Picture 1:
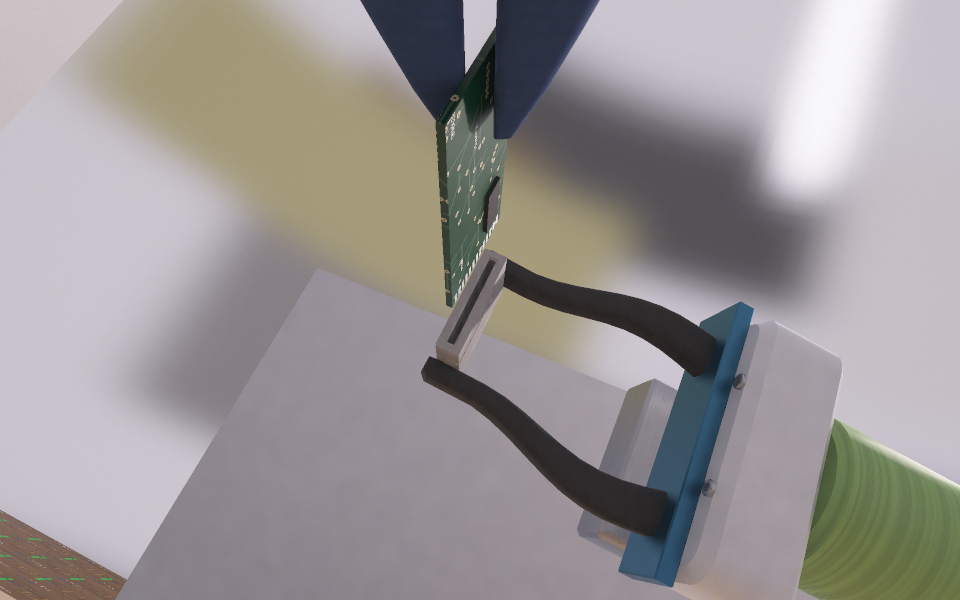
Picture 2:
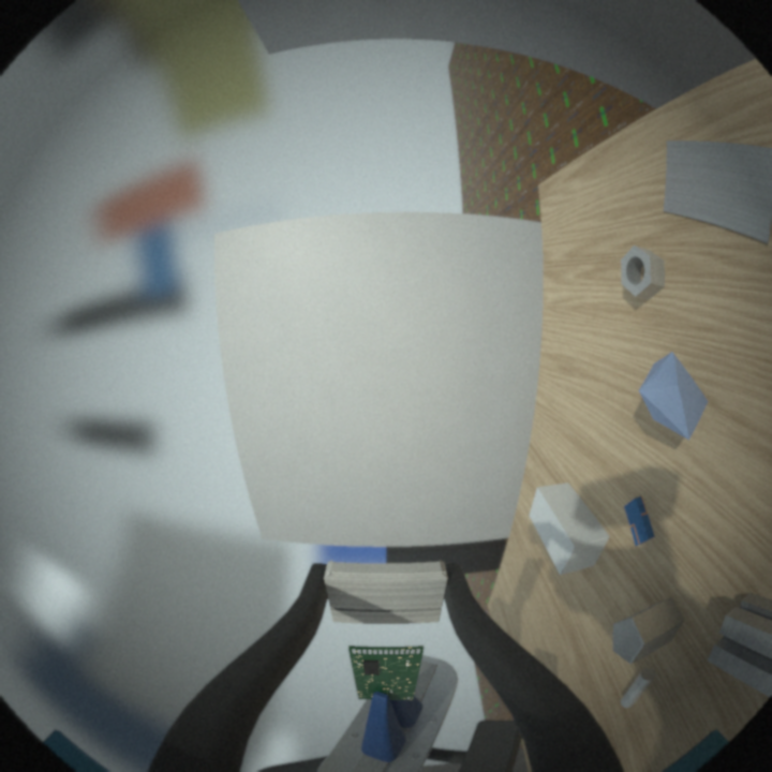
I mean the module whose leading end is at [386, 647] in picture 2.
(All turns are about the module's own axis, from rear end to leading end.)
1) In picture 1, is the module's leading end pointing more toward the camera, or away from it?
Away
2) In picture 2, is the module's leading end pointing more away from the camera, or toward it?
Toward
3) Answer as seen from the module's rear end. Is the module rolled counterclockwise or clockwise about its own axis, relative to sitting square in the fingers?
Clockwise
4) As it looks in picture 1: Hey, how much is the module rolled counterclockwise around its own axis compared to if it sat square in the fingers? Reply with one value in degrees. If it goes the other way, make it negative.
-25
